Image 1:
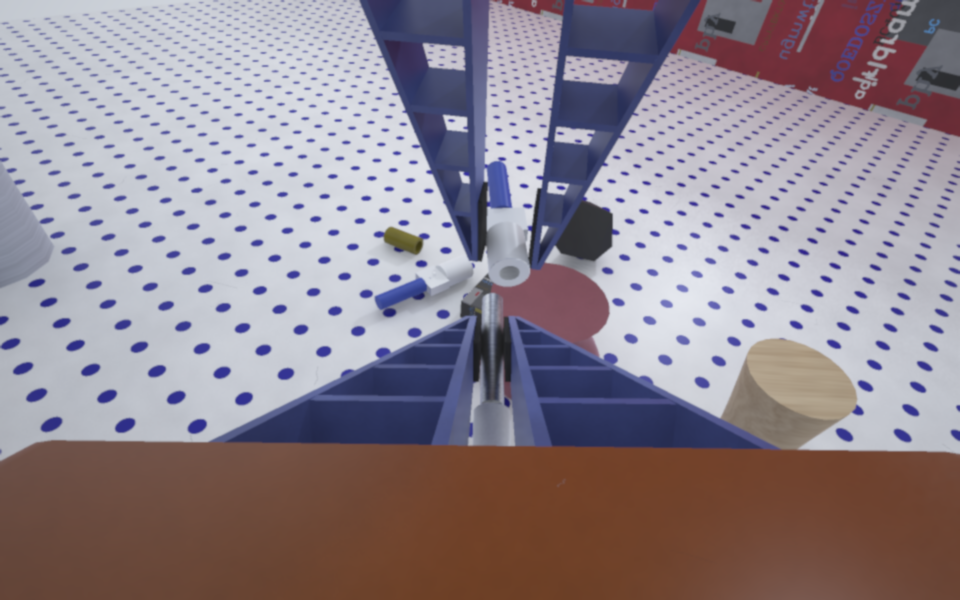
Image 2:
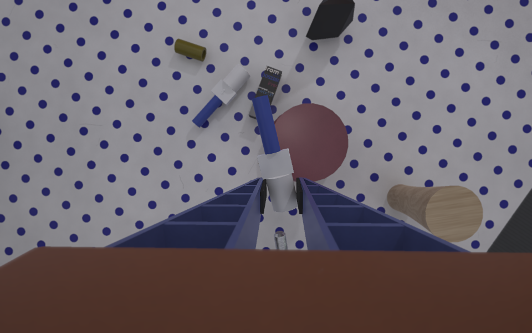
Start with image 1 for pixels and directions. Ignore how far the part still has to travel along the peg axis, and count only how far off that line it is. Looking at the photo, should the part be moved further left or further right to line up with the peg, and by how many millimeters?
Further left, 6.6 mm
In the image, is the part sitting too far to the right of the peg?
Yes
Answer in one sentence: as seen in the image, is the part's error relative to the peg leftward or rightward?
Its error is rightward.
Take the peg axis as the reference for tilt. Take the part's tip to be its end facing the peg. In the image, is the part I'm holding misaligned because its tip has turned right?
Yes
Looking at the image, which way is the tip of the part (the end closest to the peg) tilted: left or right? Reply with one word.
right
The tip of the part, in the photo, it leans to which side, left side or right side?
right
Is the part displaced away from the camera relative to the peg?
Yes
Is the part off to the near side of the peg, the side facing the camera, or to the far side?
far
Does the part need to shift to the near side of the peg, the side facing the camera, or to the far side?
near
